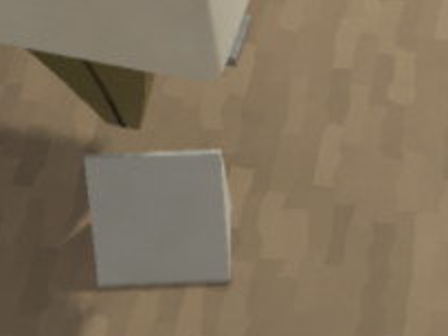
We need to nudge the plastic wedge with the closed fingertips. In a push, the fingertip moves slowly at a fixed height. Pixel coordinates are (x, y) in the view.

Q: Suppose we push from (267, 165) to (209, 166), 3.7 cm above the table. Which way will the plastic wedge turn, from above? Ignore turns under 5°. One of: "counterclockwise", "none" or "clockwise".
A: counterclockwise

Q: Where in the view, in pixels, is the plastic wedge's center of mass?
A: (161, 215)

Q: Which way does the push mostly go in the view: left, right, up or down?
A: left
